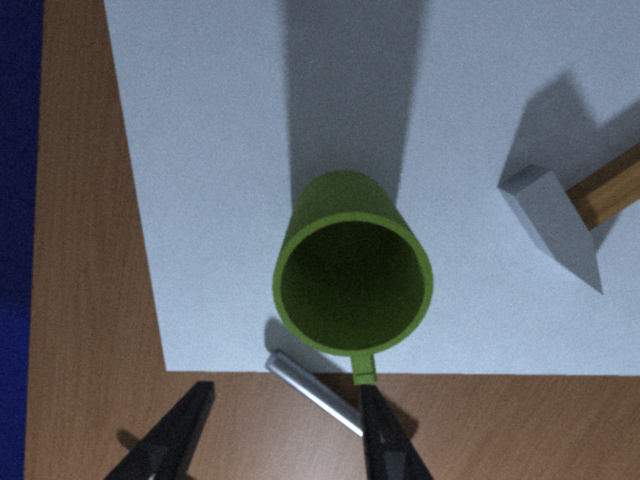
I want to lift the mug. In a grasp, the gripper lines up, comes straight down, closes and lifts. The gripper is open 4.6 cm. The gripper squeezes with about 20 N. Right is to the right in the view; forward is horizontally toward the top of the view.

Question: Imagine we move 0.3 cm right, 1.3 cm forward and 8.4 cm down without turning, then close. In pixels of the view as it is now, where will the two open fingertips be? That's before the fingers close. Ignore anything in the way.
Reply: [263, 254] and [352, 256]

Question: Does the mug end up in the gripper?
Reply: Yes

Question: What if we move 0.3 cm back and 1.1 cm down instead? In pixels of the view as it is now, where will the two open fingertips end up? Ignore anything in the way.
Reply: [224, 372] and [355, 375]

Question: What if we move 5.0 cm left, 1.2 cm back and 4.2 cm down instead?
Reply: [130, 341] and [235, 343]
